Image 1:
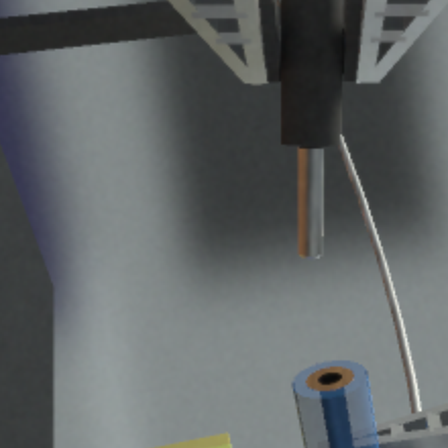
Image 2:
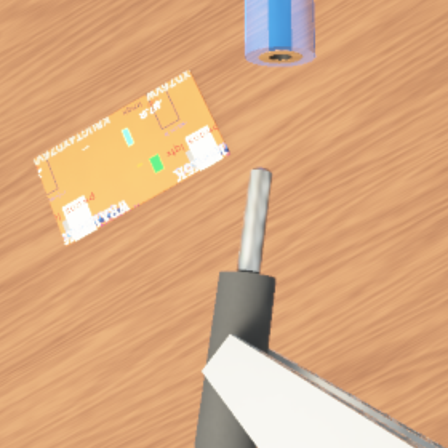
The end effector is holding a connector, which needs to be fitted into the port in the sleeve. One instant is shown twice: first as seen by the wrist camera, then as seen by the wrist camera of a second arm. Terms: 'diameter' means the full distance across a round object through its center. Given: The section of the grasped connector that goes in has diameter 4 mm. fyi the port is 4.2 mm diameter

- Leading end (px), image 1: (310, 257)
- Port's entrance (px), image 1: (329, 378)
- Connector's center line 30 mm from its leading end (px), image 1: (311, 63)
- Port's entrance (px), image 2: (280, 57)
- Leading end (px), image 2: (261, 169)
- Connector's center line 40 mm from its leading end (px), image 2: (228, 423)
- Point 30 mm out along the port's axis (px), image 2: (283, 226)
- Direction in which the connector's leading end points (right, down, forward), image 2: [0.10, -0.93, 0.34]
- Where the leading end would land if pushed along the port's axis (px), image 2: (260, 57)
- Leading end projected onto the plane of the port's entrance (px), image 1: (329, 368)

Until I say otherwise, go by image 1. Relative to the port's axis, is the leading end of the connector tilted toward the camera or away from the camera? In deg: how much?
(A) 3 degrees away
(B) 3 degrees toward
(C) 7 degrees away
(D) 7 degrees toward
D

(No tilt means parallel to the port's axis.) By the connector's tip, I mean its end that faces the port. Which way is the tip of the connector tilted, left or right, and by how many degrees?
Left, 10 degrees

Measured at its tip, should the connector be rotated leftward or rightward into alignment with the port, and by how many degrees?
Rightward, 10°

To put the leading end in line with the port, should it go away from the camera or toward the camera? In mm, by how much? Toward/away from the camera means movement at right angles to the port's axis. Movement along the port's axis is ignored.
Toward, 4 mm

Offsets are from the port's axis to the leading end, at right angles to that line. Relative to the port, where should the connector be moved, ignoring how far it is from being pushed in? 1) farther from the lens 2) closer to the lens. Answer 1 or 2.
2

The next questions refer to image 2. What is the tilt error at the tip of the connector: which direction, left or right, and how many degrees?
Right, 8°

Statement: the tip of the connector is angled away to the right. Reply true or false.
true
